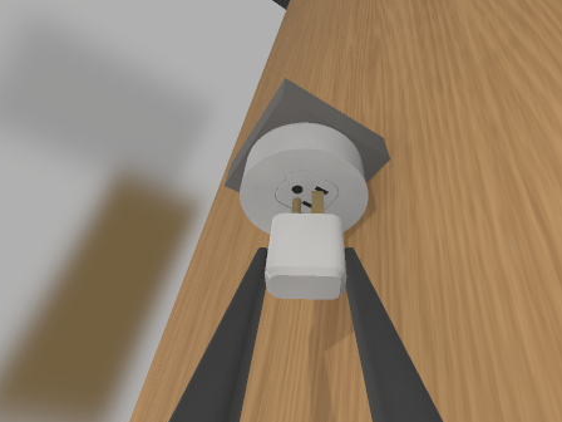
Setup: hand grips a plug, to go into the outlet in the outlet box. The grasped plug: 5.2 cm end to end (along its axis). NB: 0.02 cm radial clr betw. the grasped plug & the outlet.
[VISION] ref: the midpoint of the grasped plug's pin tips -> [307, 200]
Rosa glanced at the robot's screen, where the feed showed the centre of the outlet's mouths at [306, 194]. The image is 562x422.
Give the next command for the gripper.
Turn the plug 33 deg clockwise, as seen from its back end. Shift the plug 1 mm left and 4 mm towards the camera. Then slide it straight in.
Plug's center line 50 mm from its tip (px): [305, 283]
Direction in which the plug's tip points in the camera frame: [0.03, -0.63, 0.77]
